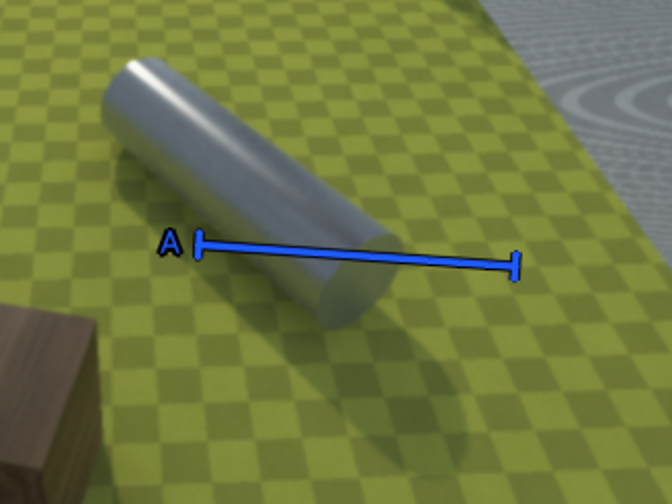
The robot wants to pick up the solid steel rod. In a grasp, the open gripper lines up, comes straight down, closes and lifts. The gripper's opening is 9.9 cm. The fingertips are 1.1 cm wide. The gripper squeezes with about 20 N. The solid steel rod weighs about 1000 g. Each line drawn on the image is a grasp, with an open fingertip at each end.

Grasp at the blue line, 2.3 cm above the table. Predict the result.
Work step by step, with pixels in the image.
Open fingertips: [198, 244] and [515, 266]
Way in: clear.
The fingers overlap it by 1.3 cm from their tips.
They meet a corner or a slope.
That's too steep for friction to hold.
Answer: It slips out as the fingers close.
